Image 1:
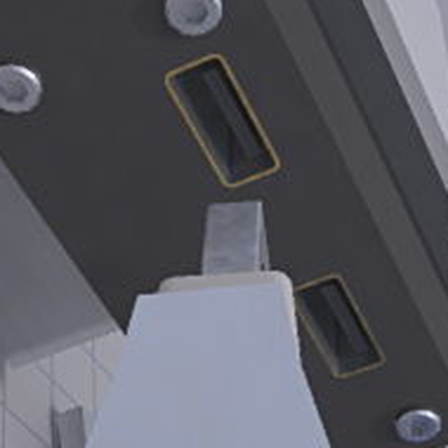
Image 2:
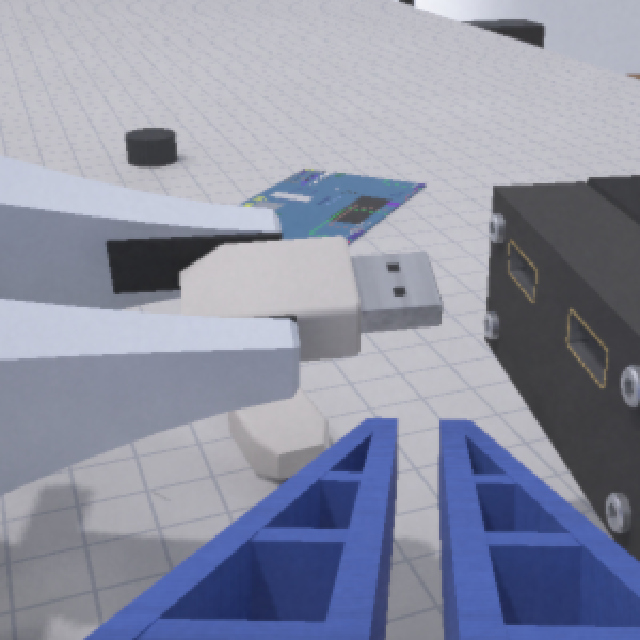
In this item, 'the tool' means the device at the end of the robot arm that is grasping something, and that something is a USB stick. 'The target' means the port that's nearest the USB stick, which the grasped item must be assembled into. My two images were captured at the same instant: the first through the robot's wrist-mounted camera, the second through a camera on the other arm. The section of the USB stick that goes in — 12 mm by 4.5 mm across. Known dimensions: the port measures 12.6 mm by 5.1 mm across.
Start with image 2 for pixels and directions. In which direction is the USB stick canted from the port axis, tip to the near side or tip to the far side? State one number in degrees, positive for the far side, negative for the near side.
-2

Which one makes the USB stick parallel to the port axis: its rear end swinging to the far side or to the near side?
near side

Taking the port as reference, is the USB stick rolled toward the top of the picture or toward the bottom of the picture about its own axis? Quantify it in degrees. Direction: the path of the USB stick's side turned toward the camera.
down, 19 degrees

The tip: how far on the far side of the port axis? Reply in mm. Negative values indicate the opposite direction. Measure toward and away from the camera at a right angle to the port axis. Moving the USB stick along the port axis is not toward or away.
-3.8

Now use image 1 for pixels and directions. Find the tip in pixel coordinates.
[242, 259]

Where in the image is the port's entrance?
[223, 122]

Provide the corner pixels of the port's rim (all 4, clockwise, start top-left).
[166, 77], [218, 55], [278, 166], [228, 185]

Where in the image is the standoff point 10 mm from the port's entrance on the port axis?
[222, 188]

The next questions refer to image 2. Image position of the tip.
[434, 287]

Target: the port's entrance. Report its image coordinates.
[521, 270]

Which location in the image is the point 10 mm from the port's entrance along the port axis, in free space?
[459, 274]

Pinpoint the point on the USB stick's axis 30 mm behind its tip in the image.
[226, 305]

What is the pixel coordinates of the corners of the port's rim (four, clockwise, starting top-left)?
[510, 241], [536, 270], [534, 302], [508, 270]

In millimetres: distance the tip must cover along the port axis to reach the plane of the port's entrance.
14.9 mm

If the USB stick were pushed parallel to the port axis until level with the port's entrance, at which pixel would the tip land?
[530, 280]

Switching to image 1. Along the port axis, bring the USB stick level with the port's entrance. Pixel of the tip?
[243, 157]
